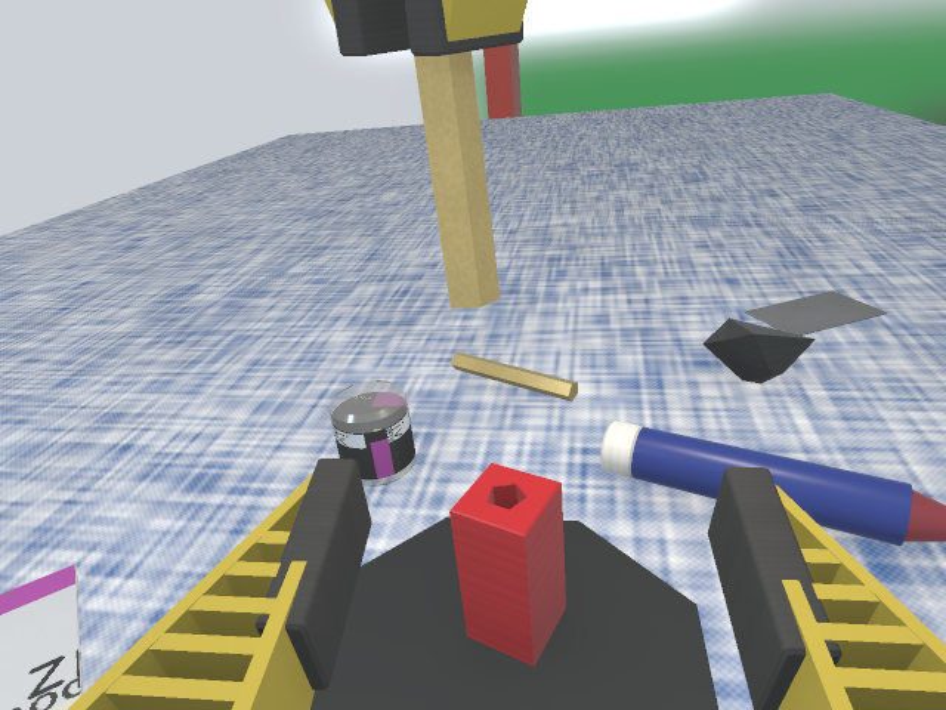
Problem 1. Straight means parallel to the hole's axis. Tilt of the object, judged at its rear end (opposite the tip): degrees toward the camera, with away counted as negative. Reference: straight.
-8°
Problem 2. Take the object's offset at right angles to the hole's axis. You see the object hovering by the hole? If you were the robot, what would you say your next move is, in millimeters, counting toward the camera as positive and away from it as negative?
-17.8 mm
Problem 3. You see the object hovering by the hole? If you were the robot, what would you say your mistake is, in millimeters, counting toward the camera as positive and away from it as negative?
+17.8 mm
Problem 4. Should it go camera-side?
No.
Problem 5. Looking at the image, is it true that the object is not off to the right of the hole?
Yes
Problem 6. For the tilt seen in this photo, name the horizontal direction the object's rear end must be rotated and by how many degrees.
Right, 2°
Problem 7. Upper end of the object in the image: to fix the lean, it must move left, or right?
right
